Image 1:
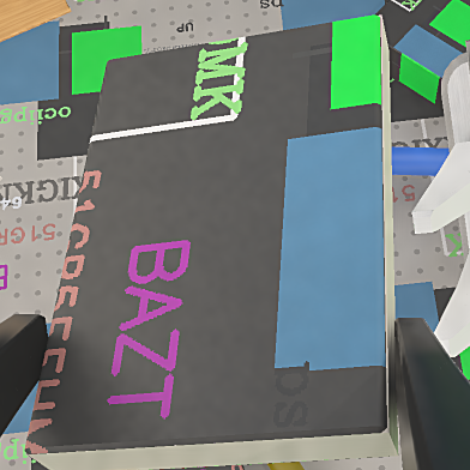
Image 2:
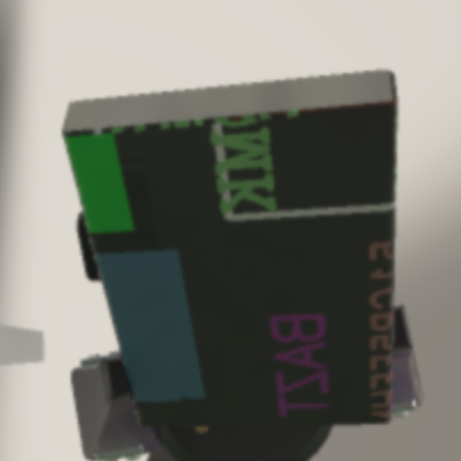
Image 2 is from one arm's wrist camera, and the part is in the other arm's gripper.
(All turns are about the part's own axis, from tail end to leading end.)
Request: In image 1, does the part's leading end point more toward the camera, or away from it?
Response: Away
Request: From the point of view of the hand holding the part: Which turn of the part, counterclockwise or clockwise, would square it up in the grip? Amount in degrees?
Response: Clockwise, 11.5°
